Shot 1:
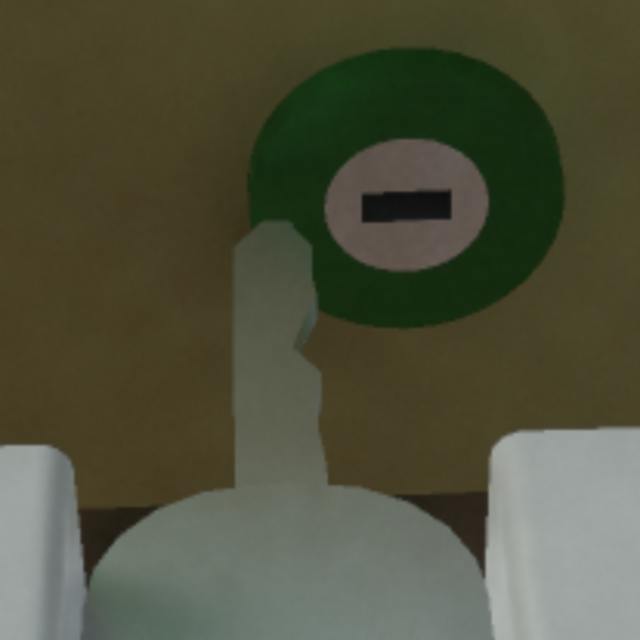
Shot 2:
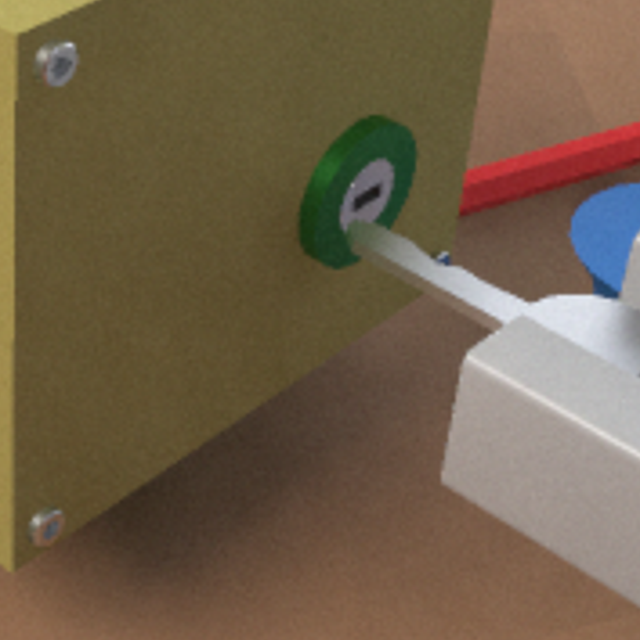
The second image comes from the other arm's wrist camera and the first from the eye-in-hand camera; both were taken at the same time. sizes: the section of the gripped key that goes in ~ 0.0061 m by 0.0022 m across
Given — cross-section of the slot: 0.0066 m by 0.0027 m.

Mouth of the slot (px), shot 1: (406, 205)
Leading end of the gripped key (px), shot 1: (275, 233)
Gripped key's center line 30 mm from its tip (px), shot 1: (283, 520)
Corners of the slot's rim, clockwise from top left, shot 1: (361, 193), (451, 188), (451, 218), (362, 222)
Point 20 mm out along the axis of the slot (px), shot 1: (423, 381)
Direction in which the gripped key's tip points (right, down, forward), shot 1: [-0.01, -0.68, 0.74]
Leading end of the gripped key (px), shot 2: (350, 228)
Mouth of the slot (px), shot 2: (367, 197)
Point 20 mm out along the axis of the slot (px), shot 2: (479, 257)
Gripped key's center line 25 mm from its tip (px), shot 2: (497, 309)
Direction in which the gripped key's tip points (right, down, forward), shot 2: [-0.72, -0.41, 0.56]
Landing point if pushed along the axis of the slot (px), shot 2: (325, 214)
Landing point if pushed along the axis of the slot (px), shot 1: (274, 196)
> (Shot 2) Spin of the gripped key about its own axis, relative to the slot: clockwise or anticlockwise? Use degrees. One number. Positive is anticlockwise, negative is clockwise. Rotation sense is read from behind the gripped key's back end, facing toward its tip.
-1
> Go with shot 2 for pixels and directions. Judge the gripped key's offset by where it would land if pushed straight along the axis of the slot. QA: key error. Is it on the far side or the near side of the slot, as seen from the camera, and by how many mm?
Near side, 8 mm
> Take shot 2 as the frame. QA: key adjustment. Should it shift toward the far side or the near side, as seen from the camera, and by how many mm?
Far side, 8 mm
